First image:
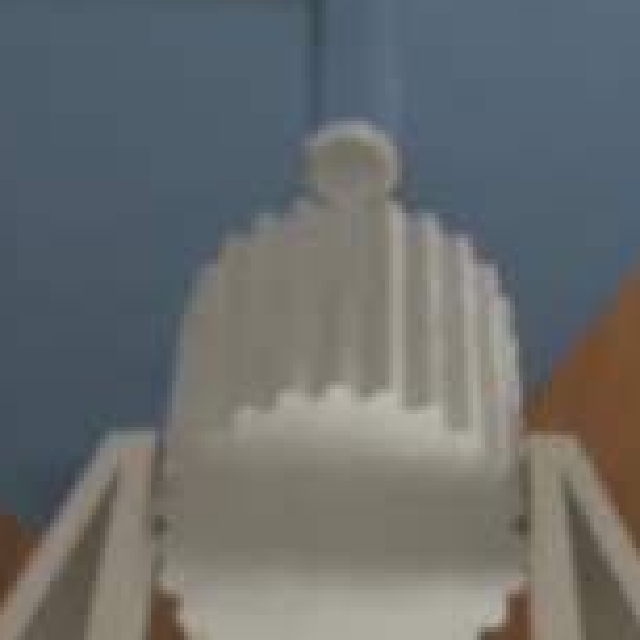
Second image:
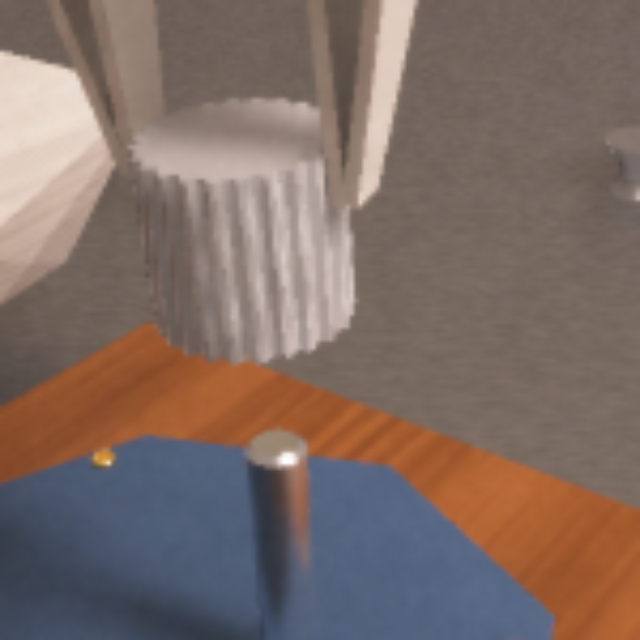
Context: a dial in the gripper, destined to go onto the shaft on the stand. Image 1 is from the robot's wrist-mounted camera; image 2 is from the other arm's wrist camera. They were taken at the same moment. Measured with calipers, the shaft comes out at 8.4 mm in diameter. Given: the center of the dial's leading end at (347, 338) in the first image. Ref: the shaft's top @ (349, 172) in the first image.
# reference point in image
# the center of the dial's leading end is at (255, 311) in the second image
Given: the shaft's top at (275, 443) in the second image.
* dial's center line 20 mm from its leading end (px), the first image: (341, 515)
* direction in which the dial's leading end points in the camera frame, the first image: [0.00, -0.34, 0.94]
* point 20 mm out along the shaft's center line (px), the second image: (266, 313)
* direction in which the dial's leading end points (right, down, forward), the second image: [0.06, 0.82, 0.57]
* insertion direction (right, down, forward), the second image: [0.03, 0.83, 0.56]
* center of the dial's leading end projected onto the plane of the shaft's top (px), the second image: (266, 451)
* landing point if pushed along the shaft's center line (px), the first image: (346, 194)

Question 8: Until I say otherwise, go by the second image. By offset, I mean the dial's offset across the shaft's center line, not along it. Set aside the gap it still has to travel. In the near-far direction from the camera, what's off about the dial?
It's too near the camera.

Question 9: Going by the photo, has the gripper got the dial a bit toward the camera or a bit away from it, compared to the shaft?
A bit toward the camera, 1.8 mm.

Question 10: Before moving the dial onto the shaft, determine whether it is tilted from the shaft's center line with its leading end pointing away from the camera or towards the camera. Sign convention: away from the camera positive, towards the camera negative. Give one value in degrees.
1

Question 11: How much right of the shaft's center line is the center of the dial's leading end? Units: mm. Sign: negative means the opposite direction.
-1.3

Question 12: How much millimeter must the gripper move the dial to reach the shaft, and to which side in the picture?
1.3 mm to the right

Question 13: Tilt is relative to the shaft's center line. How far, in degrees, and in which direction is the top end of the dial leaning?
2° to the left

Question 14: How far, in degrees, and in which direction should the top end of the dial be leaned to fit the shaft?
2° to the right
